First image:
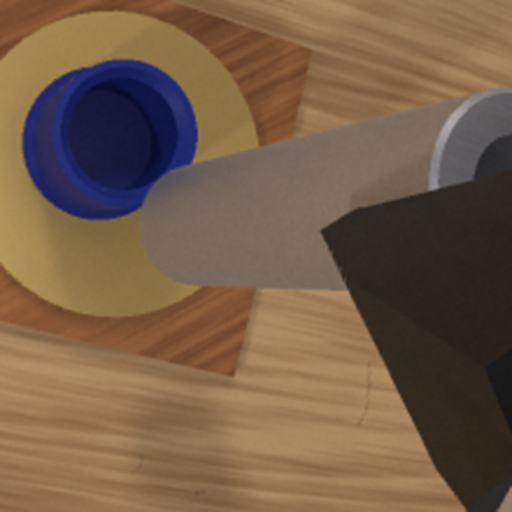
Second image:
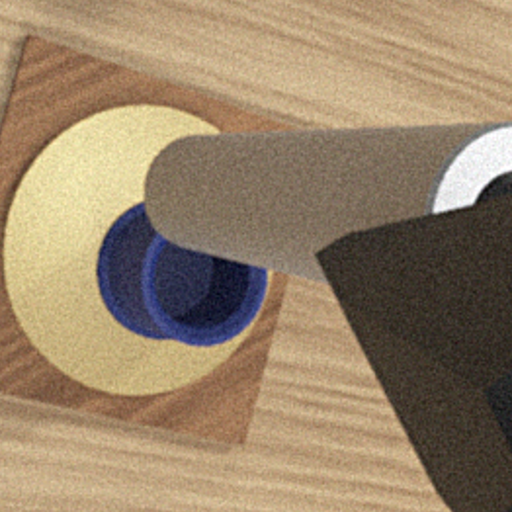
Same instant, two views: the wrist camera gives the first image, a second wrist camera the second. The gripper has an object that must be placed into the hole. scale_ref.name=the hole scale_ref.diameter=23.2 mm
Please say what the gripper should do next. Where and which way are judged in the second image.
Tilt the object's rear end 2.4° further from the camera, pivoting on its tip. Move the object 18 mm toward the bottom of the picture and 12 mm further from the camera. Then push it straight in.
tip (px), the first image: (196, 225)
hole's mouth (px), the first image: (126, 132)
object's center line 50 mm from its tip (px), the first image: (320, 212)
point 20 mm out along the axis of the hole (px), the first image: (154, 122)
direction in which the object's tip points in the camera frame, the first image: [-0.32, 0.06, 0.95]
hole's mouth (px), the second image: (206, 277)
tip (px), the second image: (197, 191)
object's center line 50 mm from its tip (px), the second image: (315, 204)
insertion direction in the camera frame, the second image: [-0.36, -0.04, 0.93]
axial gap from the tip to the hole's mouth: 16 mm
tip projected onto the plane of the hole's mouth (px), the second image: (167, 190)
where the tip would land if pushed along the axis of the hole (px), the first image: (171, 226)
